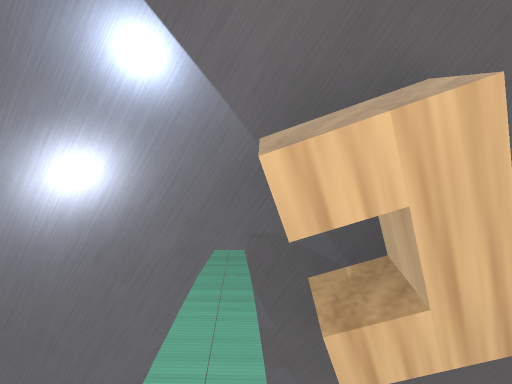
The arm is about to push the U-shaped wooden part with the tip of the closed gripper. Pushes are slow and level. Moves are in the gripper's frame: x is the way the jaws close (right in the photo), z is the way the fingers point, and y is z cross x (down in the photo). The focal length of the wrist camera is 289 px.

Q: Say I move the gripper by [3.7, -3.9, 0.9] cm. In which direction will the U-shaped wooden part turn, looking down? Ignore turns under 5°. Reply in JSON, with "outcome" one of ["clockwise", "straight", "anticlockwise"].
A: {"outcome": "clockwise"}

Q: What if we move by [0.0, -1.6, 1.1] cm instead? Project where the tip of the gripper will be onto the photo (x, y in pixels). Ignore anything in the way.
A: [231, 203]

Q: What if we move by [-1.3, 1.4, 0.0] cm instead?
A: [195, 293]

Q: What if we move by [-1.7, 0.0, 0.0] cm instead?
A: [177, 263]
